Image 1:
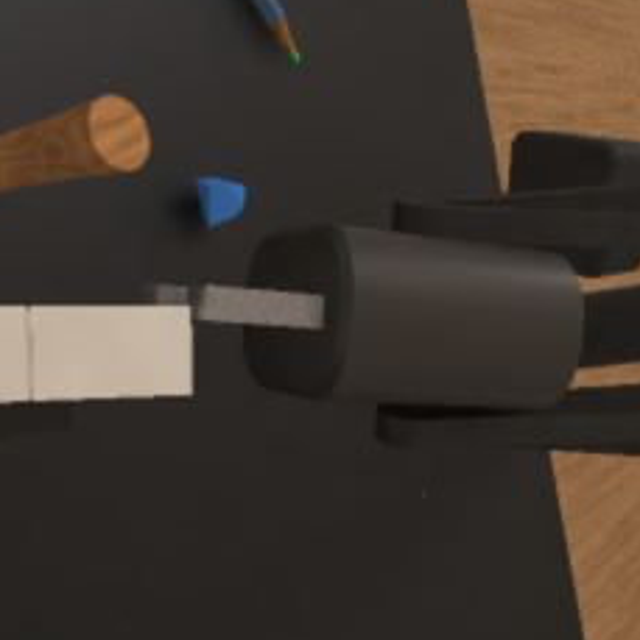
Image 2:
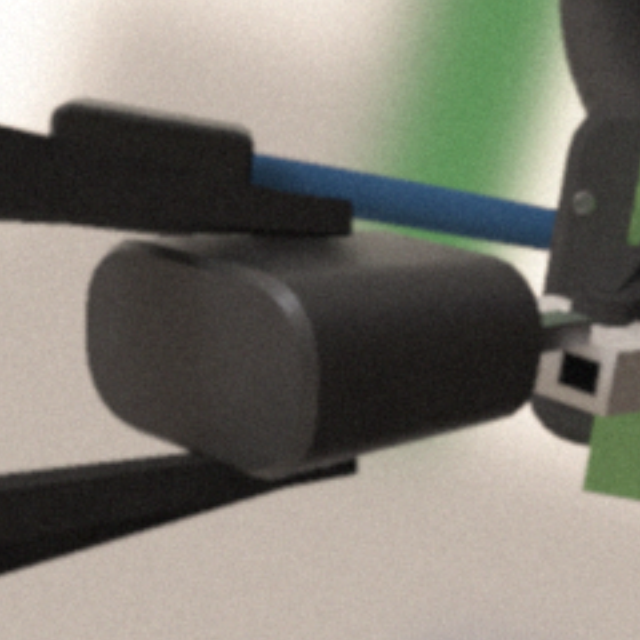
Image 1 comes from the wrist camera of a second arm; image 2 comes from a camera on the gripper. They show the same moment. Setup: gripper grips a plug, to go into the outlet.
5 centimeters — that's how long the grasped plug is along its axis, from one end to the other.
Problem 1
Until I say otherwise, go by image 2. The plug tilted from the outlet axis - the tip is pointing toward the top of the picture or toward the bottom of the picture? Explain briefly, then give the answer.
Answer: Tip at [518, 312]
50 mm back along its center line: [187, 357]
If it were straight, that would be at [177, 316]
The difference has a component of 41.1 px toward the bottom of the picture
At about 9.23 px/mm, that's 41.1 / 9.23 = 4.5 mm
Its rear end leans asin(4.5 / 50) = 5° that way, so its tip points toward the top of the picture
Answer: Up
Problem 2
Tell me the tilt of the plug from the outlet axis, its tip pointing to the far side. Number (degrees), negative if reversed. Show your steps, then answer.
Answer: If it were straight, the plug would be seen about 45° from end-on
It's seen about 43° from end-on
Its rear end leans 45 - 43 = 2° to the near side, so its tip points to the far side
Answer: 2
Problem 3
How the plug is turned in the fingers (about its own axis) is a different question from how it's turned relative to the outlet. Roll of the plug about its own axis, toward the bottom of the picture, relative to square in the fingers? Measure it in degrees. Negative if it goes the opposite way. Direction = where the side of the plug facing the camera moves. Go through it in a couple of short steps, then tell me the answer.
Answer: Across its tip, its midline runs from [517, 325] to [519, 299]
Square in the fingers, that would run from [519, 325] to [517, 298]
So it's rolled about 12° toward the bottom of the picture
Answer: 12
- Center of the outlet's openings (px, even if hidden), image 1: [159, 349]
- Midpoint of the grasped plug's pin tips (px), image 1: [168, 300]
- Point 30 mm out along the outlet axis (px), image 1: [386, 345]
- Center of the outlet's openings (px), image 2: [524, 353]
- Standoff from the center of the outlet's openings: 0.9 mm
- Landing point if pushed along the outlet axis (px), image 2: [522, 312]
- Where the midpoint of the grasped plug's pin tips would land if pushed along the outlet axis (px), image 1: [161, 300]
